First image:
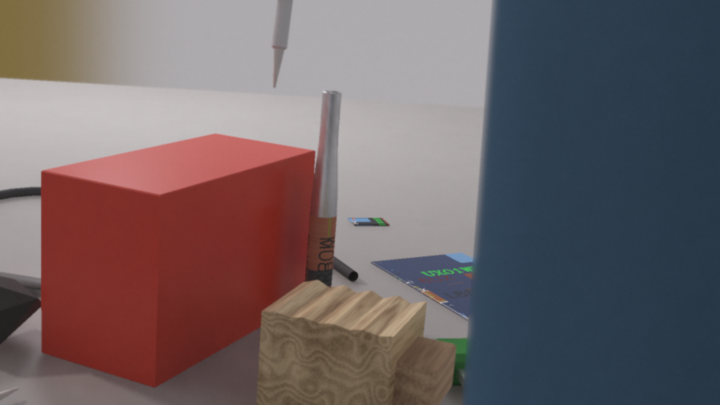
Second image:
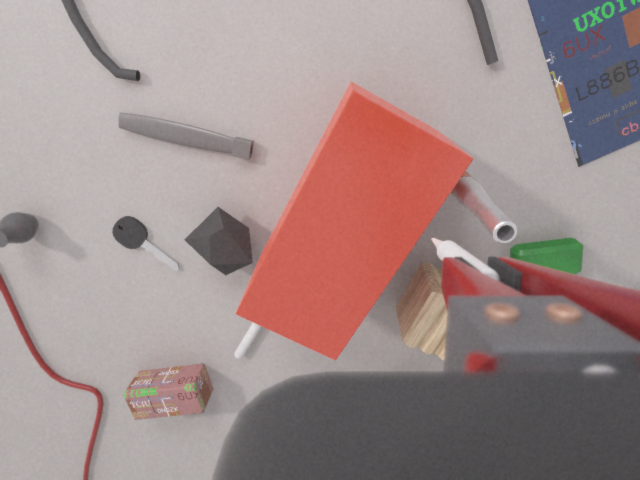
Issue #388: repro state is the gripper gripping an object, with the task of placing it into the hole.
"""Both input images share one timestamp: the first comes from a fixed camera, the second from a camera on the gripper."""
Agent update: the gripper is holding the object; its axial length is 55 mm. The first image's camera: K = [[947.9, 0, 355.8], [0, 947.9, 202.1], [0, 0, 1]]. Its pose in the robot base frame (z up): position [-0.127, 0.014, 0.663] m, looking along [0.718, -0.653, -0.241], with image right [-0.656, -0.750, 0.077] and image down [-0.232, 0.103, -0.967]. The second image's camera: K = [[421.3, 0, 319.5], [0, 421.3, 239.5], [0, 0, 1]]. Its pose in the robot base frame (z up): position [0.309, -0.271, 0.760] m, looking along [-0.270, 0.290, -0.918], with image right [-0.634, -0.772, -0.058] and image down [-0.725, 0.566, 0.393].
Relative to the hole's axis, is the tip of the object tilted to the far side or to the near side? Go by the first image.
near side
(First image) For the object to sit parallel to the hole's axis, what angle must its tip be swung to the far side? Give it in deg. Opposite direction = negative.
10.8
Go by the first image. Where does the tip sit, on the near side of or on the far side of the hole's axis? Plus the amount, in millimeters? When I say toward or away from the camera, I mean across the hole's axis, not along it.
3 mm to the near side
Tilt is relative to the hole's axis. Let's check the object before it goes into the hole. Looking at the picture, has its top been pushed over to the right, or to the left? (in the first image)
Right
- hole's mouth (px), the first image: (332, 91)
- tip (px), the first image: (274, 87)
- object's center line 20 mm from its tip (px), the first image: (279, 45)
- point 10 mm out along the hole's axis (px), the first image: (333, 70)
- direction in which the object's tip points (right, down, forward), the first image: [-0.13, 0.99, 0.05]
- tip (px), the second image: (432, 239)
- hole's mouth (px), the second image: (505, 233)
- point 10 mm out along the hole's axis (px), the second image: (514, 243)
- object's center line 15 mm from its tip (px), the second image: (443, 247)
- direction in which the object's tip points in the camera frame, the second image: [0.00, -0.21, 0.98]
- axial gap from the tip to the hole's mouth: 0 mm
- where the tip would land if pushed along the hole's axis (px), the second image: (432, 238)
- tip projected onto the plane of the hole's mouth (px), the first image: (274, 88)
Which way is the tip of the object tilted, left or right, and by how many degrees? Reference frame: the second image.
Left, 3.2 degrees
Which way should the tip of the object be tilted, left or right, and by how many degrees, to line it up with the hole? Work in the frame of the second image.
Right, 3.2 degrees
